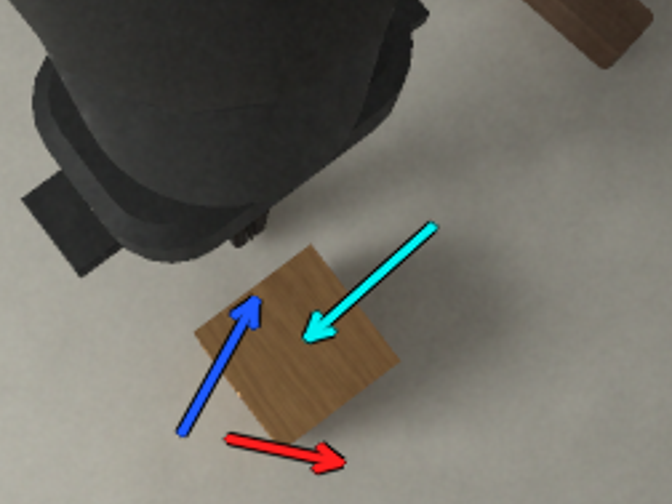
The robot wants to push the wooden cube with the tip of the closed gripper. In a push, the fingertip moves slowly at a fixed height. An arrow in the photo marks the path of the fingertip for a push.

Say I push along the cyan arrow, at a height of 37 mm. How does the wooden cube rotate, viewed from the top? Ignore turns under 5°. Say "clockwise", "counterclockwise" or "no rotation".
no rotation
